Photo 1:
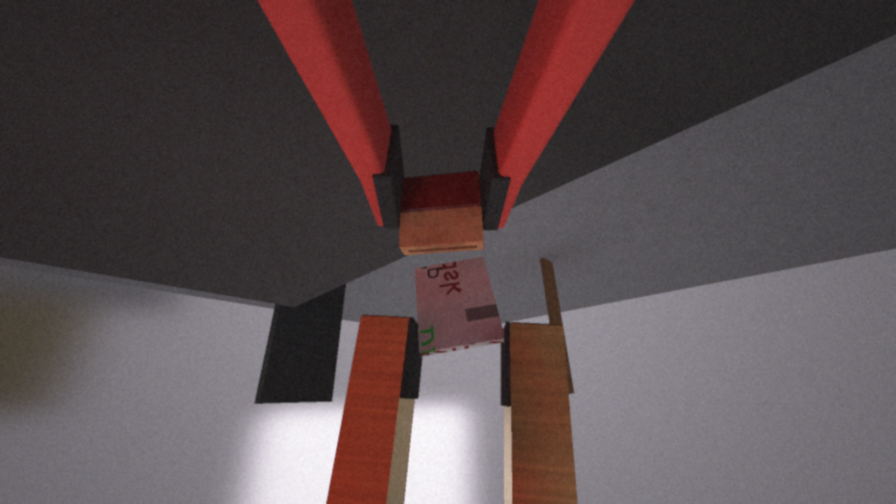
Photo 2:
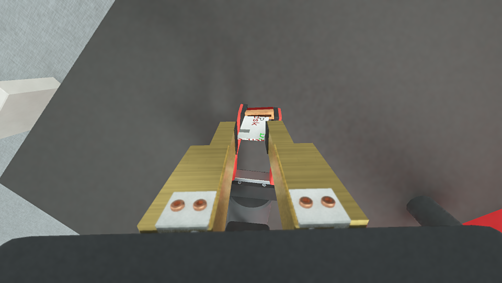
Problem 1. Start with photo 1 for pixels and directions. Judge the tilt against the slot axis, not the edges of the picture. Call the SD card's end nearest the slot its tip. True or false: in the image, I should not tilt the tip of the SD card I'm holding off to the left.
True
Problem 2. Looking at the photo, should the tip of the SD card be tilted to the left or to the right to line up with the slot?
To the right.
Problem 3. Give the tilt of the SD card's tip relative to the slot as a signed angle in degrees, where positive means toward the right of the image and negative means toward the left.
-5°
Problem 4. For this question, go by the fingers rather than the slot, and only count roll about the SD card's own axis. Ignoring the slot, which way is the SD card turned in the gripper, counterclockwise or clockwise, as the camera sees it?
It's turned counterclockwise in the gripper.
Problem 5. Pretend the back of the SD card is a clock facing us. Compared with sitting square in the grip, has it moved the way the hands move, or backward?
It has moved backward, 4°.
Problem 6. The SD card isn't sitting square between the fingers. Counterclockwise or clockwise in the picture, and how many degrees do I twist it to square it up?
Clockwise, 4°
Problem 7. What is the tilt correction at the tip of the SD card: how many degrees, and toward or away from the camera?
24° toward the camera
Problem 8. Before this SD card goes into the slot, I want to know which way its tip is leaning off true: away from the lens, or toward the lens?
Away from the lens
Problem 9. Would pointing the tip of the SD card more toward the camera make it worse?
No
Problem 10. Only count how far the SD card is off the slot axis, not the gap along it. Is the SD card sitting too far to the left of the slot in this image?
No
